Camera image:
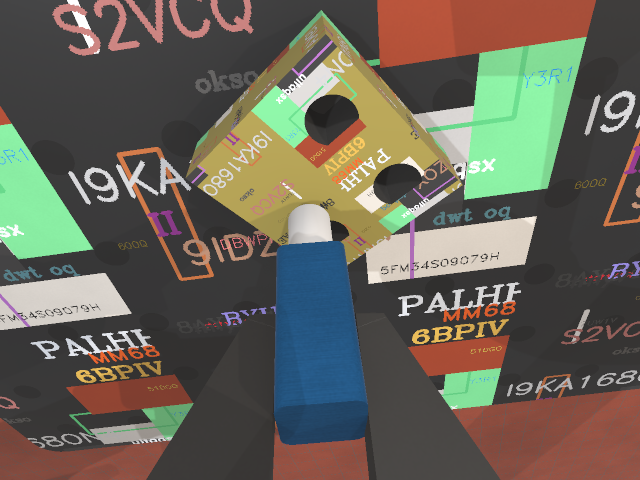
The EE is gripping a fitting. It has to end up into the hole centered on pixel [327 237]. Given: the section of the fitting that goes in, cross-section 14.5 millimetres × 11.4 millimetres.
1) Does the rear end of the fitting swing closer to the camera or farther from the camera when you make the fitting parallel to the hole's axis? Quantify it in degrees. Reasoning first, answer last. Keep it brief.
Tip at (308, 219)
50 mm back along its center line: (316, 341)
If it were straight, that would be at (314, 338)
The difference has a component of 2.3 px farther from the camera
At about 2.3 px/mm, that's 2.3 / 2.3 = 1.0 mm
Its rear end leans asin(1.0 / 50) = 1° that way, so its tip points closer to the camera
=> Closer, 1°
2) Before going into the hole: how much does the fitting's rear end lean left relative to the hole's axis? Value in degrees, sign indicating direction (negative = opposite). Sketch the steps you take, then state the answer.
Tip at (308, 219)
50 mm back along its center line: (316, 341)
If it were straight, that would be at (314, 338)
The difference has a component of 2.3 px right
At about 3.82 px/mm, that's 2.3 / 3.82 = 0.6 mm
Its rear end leans asin(0.6 / 50) = 1° that way, so its tip points left
=> -1
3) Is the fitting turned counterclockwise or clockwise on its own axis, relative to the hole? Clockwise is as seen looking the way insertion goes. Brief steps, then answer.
Across its tip, its midline runs from (289, 221) to (328, 218)
Matched to the hole, that would run from (295, 230) to (323, 208)
So it's rolled about 41° clockwise
=> Clockwise
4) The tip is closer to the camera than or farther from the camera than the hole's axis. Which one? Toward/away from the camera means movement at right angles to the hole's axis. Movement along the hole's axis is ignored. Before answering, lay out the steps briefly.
Tip at (308, 219), hole at (327, 237)
Gap along the axis ≈ 2.9 mm
Pushed straight in, it lands at (308, 214)
Its miss has a component of 24.4 px closer to the camera
Scale that way ≈ 2.14 px/mm
Offset = 24.4 / 2.14 = 11.4 mm
=> Closer
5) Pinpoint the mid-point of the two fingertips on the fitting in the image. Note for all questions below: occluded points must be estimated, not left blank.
(316, 320)
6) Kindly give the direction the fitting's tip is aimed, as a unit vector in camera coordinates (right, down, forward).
[-0.06, -0.67, 0.74]
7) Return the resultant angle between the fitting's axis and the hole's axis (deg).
1°
